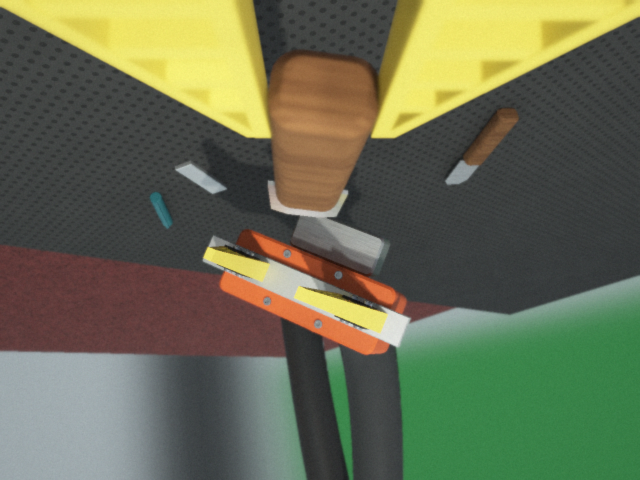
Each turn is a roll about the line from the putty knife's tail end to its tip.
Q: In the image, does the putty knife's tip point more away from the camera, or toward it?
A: away

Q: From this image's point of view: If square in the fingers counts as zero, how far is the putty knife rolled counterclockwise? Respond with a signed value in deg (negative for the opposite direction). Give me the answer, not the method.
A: -7

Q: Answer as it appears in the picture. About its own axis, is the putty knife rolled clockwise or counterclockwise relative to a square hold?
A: clockwise

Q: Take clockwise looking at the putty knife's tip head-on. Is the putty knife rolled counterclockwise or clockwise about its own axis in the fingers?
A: counterclockwise

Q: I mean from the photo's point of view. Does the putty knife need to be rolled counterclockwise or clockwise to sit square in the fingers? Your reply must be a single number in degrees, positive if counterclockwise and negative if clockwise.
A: 7
